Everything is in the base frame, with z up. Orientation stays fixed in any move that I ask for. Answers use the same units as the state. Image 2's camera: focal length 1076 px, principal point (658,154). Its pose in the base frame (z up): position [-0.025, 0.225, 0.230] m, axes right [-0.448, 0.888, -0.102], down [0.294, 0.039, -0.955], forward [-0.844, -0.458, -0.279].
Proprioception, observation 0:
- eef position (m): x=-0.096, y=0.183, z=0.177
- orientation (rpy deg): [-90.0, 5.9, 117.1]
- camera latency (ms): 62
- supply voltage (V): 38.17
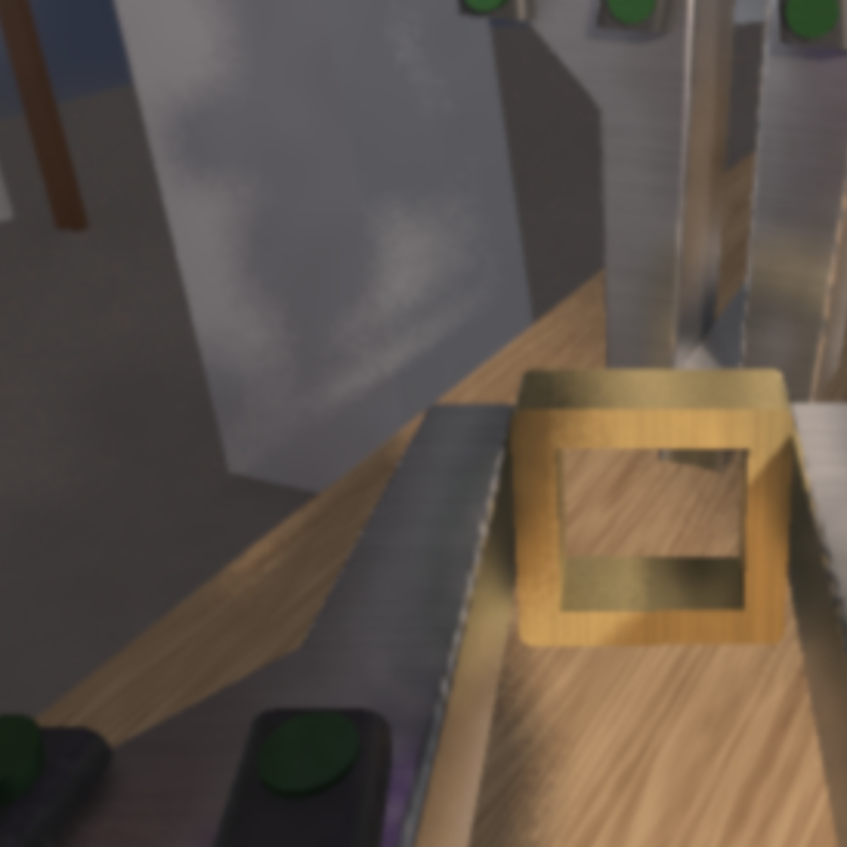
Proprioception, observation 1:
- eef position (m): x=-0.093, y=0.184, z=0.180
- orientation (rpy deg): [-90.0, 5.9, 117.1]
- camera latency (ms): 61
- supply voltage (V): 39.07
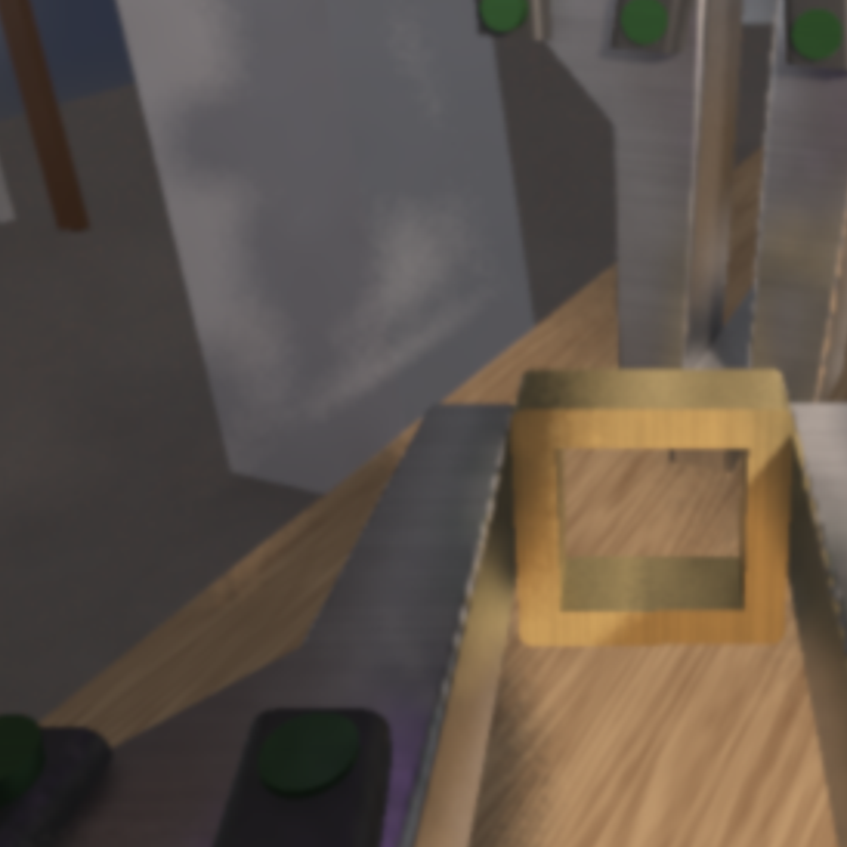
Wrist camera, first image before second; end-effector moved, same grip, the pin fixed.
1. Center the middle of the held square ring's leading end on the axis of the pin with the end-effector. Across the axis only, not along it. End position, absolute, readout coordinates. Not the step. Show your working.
Now at x=-0.093, y=0.184, z=0.180
Move by x=0.000, y=0.000, z=-0.003
x: -0.093 + 0.000 = -0.093
y: 0.184 + 0.000 = 0.184
z: 0.180 - 0.003 = 0.177
Final answer: x=-0.093, y=0.184, z=0.177
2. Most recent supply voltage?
39.07 V
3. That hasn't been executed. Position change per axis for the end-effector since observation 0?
x=0.003, y=0.001, z=0.003
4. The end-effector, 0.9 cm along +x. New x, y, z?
x=-0.084, y=0.184, z=0.180
